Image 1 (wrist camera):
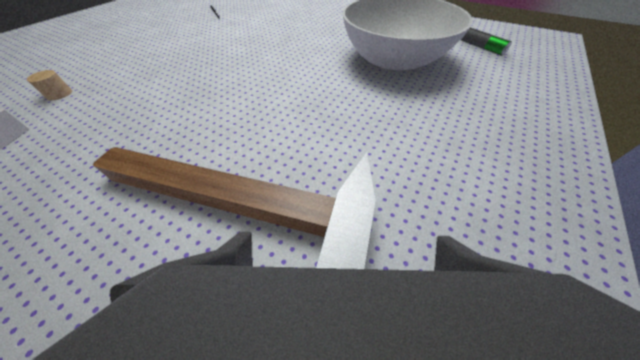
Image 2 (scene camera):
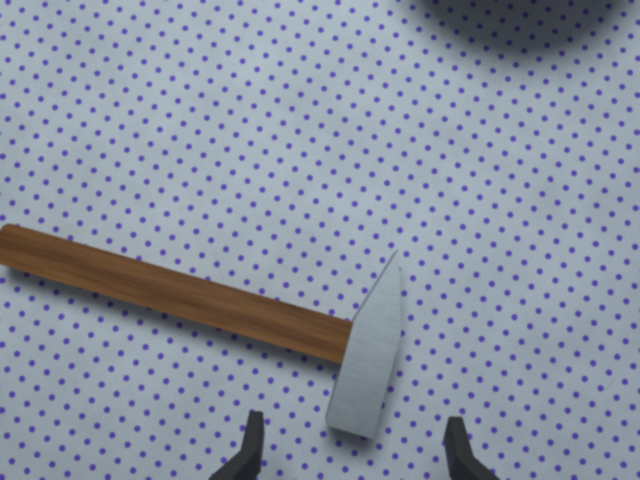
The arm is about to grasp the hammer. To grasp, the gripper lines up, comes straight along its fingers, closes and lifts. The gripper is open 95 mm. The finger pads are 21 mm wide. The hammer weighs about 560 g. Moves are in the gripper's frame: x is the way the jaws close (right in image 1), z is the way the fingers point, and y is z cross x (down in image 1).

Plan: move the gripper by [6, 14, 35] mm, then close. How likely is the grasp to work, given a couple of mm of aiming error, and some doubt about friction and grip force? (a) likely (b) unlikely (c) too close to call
a

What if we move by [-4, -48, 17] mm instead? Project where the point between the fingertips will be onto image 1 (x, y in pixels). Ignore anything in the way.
[334, 159]

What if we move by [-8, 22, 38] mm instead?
[326, 258]

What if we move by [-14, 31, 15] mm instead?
[316, 290]

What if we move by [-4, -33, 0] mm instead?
[335, 191]

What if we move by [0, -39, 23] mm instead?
[341, 174]

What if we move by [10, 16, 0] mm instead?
[360, 282]

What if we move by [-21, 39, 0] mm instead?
[302, 319]

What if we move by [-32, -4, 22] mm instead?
[288, 229]
